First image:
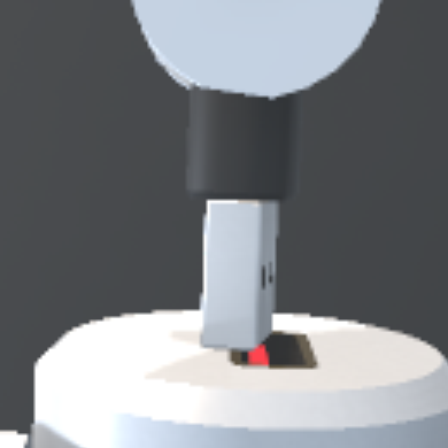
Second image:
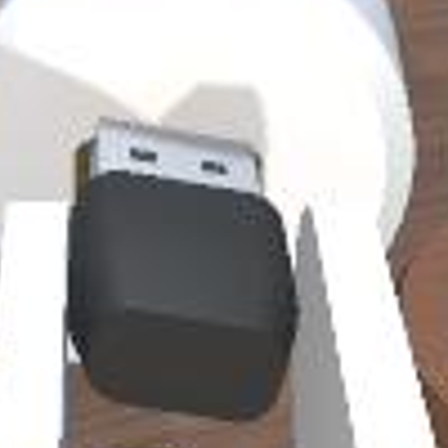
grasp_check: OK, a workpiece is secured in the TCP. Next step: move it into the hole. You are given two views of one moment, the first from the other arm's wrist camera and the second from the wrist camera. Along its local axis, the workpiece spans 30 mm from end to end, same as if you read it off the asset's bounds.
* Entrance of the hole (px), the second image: (167, 184)
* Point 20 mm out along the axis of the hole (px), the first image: (281, 109)
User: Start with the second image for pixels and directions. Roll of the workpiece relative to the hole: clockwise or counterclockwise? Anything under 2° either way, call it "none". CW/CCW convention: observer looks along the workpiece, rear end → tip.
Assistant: Clockwise
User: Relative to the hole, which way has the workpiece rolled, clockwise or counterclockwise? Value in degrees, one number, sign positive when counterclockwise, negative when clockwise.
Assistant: -10
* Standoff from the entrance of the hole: 1 mm
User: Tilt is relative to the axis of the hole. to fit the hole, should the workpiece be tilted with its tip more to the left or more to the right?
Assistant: right
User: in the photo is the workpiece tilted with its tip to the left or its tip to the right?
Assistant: left
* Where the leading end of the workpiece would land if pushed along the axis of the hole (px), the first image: (237, 347)
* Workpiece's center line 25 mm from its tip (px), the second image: (183, 326)
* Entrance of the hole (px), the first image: (270, 348)
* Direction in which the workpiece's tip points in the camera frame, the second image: [0.01, -0.30, 0.95]
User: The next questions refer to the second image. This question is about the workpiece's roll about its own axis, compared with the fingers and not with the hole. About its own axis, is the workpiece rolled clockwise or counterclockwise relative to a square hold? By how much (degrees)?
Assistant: Clockwise, 10°
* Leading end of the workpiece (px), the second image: (170, 154)
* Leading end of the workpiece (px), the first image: (237, 340)
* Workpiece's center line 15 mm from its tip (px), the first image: (245, 161)
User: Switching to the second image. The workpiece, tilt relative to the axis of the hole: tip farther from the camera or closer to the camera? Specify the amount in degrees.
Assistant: 0°
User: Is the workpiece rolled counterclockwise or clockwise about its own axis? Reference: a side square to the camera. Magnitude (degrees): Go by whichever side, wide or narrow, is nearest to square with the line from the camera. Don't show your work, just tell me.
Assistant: Clockwise, 15°
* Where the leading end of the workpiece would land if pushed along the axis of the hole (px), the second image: (170, 151)
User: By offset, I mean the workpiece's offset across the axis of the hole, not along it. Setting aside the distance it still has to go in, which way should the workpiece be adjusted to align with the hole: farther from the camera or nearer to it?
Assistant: Farther
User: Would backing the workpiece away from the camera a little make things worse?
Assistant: No
